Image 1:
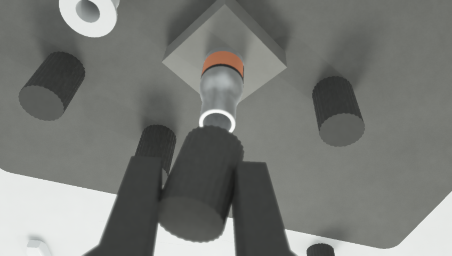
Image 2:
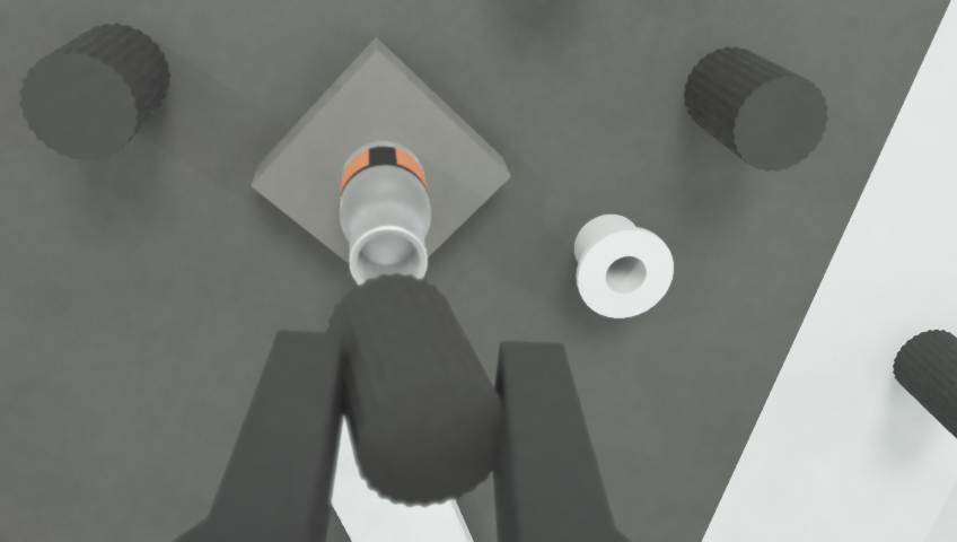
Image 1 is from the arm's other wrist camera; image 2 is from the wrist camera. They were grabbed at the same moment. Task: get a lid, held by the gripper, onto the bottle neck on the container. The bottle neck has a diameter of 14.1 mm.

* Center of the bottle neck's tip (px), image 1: (217, 124)
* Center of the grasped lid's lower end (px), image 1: (214, 148)
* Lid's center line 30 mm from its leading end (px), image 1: (189, 218)
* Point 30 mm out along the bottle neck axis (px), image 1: (210, 183)
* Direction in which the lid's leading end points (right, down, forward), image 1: [0.21, -0.63, 0.75]
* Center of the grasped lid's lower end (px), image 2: (390, 330)
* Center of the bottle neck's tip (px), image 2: (388, 262)
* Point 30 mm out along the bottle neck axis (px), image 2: (394, 349)
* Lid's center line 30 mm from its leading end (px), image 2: (433, 441)
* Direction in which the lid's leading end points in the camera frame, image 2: [-0.28, -0.43, 0.86]
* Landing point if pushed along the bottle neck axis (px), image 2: (387, 282)
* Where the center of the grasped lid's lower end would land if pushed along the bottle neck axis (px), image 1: (218, 116)
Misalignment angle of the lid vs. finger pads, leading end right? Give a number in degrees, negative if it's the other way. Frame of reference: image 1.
13.7
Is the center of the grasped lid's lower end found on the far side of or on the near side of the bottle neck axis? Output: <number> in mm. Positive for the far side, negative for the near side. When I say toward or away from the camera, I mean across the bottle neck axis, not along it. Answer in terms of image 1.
-3.9
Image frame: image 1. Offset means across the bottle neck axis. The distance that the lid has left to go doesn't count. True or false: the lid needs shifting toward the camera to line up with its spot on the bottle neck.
False
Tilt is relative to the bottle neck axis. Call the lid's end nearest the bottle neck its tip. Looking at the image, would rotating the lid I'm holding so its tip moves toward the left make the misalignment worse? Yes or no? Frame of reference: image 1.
No
